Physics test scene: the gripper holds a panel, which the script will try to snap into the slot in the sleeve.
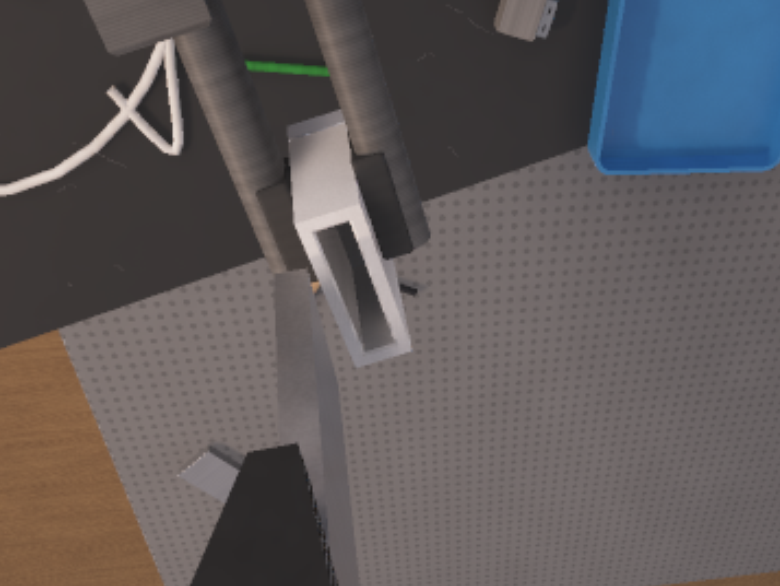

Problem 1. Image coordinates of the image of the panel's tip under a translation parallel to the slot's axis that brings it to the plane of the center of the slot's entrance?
x=307, y=329
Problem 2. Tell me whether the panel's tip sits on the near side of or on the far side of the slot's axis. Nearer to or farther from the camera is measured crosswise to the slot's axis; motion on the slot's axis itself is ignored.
Far side
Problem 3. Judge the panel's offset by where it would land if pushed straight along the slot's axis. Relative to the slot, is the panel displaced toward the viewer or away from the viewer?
Away from the viewer
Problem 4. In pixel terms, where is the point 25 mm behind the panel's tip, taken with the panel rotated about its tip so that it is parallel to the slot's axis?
x=313, y=405
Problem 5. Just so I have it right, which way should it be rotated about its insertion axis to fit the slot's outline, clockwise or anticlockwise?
Anticlockwise
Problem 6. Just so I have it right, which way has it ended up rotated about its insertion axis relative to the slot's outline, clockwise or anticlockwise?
Clockwise
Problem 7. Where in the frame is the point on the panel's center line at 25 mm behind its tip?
x=313, y=406
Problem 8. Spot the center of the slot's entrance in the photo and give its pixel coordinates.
x=357, y=292
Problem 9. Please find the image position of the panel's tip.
x=308, y=332
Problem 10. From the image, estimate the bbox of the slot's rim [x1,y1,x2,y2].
[315, 222, 395, 353]
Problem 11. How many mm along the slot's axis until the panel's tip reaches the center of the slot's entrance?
1.0 mm
